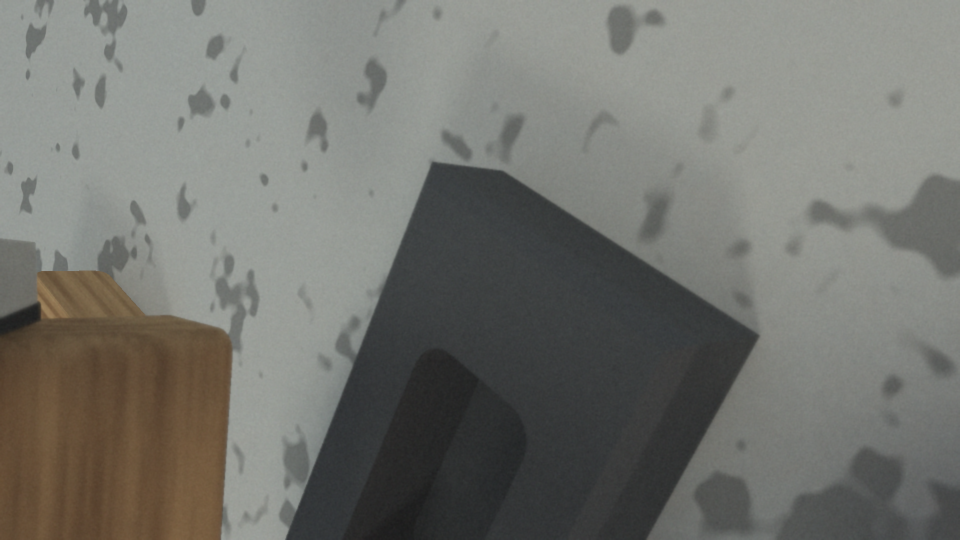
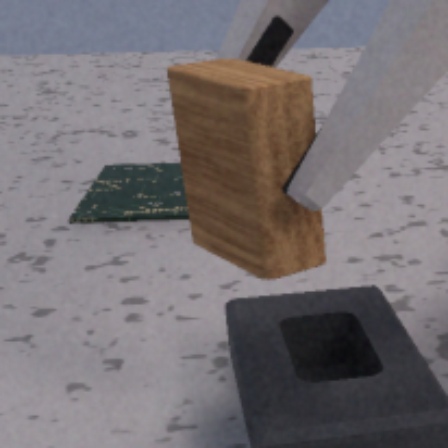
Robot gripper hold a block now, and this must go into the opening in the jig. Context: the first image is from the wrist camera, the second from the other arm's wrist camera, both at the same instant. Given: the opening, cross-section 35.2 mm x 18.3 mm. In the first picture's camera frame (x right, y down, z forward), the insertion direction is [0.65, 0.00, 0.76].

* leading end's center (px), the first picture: [187, 470]
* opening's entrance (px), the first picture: [423, 505]
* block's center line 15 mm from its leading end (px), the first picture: [40, 495]
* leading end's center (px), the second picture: [257, 252]
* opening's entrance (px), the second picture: [328, 344]
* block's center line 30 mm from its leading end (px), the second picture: [239, 100]
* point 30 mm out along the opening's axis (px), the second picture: [322, 210]
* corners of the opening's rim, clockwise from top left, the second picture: [276, 318], [353, 310], [387, 374], [299, 384]
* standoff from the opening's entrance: 22.7 mm
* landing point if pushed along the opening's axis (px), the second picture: [266, 353]
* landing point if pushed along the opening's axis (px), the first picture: [351, 439]
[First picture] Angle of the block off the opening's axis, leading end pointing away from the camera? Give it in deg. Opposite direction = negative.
-1
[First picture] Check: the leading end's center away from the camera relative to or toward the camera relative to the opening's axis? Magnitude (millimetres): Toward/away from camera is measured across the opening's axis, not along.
away, 10.1 mm
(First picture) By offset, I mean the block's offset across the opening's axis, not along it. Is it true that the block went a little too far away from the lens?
Yes
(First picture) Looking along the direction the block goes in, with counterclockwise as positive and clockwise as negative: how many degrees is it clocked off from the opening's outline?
24°
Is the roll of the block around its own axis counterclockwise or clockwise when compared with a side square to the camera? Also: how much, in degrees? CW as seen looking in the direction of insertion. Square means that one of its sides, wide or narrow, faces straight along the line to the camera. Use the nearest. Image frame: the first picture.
clockwise, 19°
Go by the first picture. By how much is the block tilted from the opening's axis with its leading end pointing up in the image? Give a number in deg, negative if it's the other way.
-1
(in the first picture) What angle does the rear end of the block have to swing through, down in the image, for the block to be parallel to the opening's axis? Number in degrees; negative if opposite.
1
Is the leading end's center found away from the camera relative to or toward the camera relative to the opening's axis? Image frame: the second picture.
toward
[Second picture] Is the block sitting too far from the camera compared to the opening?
No
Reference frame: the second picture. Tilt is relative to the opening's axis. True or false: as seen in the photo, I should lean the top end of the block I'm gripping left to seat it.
False
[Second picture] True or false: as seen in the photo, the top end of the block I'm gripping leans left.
True
